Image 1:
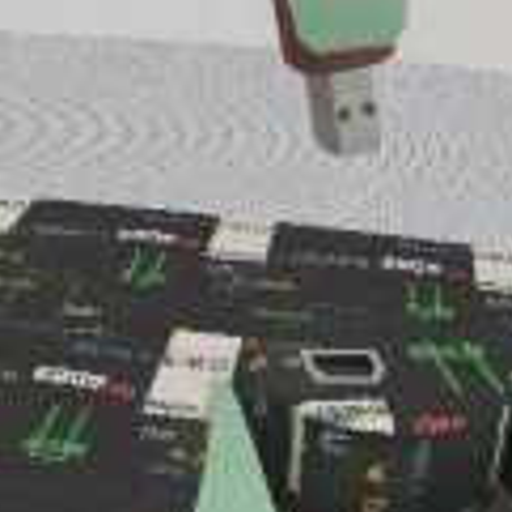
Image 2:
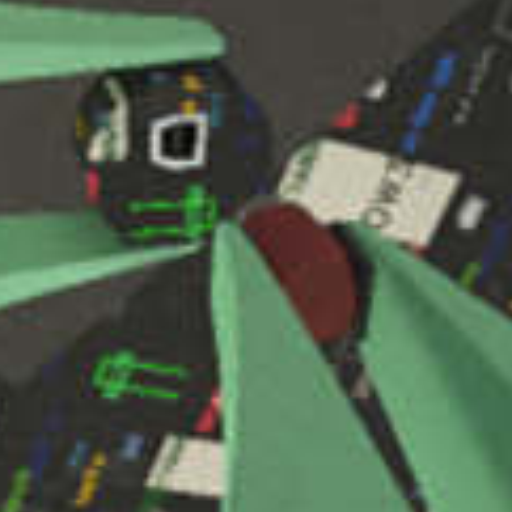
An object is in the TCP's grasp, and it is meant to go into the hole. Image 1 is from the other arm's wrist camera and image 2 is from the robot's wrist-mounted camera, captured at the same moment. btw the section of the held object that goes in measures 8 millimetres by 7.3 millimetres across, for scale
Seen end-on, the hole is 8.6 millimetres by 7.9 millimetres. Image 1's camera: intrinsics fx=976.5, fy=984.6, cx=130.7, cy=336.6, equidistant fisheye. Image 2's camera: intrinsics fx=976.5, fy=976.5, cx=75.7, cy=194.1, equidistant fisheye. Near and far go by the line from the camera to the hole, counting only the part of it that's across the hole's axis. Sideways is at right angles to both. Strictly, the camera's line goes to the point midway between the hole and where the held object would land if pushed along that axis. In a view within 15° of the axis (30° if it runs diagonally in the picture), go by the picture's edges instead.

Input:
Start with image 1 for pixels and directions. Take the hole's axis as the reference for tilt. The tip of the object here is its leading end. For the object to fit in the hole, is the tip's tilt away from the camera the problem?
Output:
Yes
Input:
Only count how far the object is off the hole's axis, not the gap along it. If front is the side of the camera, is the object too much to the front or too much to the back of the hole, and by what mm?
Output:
Too much to the back, 6.0 mm.
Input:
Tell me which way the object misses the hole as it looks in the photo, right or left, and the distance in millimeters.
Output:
Left, 1.3 millimeters
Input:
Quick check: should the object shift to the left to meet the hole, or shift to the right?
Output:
It should shift to the right.
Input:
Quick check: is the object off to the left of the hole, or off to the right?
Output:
It's off to the left.
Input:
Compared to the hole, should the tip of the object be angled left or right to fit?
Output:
Left.
